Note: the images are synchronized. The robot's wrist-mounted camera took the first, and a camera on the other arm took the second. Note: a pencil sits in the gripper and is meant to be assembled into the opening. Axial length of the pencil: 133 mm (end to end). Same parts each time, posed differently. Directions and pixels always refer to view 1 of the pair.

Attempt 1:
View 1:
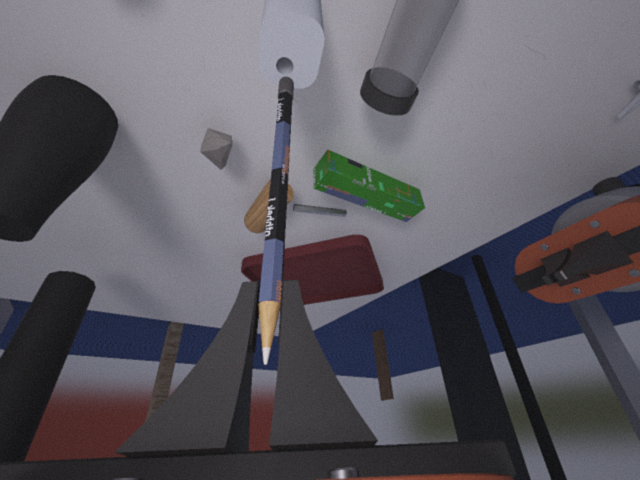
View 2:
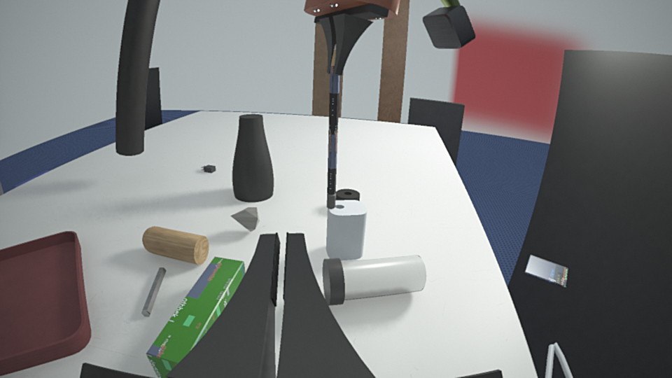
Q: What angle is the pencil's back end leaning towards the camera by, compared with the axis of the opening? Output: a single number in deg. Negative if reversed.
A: -0.6

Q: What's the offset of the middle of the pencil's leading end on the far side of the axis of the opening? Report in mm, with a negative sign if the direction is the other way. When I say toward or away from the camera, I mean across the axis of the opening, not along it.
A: 7.9

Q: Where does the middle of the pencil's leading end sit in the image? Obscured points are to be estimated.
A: (286, 82)

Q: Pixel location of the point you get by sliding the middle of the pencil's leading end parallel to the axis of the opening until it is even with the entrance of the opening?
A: (286, 82)

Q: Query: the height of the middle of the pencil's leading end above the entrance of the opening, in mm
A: 0.2 mm

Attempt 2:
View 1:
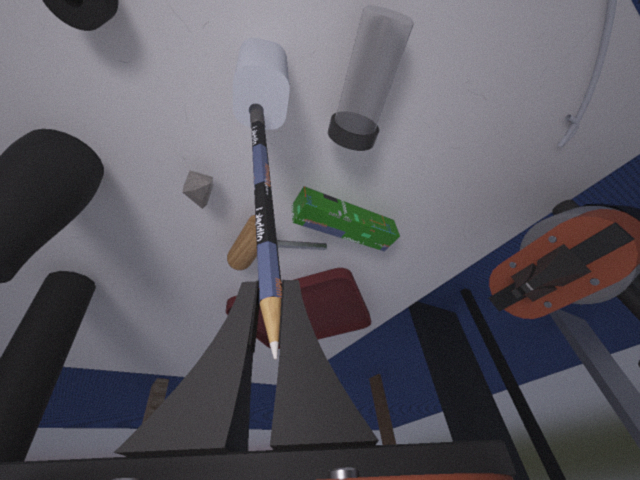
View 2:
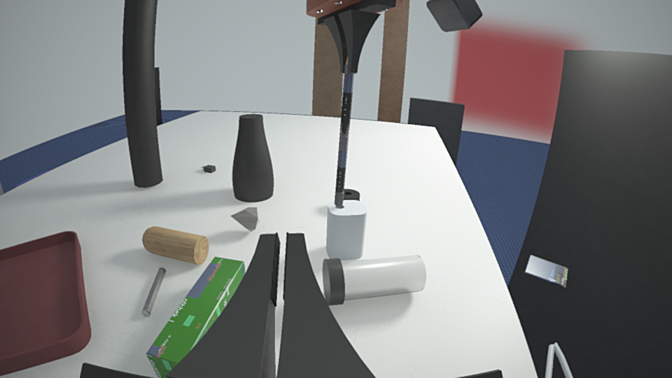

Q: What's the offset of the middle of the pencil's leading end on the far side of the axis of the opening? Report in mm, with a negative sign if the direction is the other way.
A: 1.2

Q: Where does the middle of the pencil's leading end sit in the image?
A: (257, 115)

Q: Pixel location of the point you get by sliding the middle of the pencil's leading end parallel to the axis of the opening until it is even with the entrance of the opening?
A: (257, 113)

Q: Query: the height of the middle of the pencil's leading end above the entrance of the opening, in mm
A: 2.1 mm

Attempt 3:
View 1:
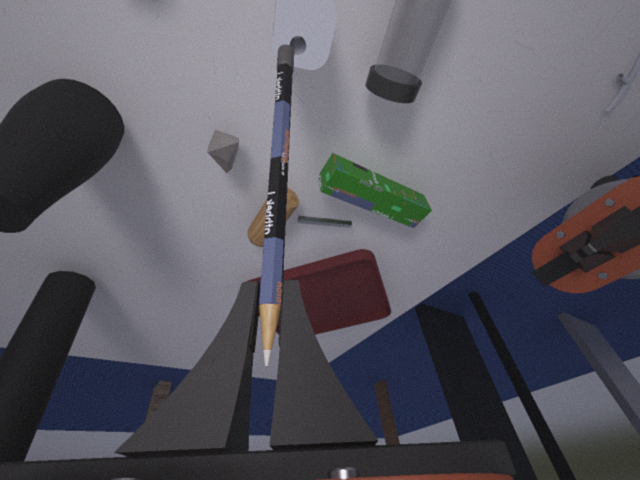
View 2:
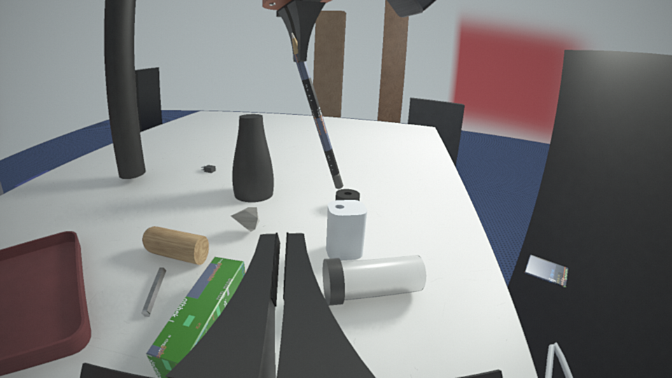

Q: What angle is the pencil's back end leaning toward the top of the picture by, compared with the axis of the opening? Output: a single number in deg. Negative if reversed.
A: -18.1

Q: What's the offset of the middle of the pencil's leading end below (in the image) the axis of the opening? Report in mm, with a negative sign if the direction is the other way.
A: -1.8

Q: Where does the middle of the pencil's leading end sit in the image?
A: (286, 51)

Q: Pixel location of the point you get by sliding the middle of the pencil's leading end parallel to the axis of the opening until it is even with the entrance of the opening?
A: (285, 41)

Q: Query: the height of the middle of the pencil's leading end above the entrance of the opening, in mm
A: 15.1 mm
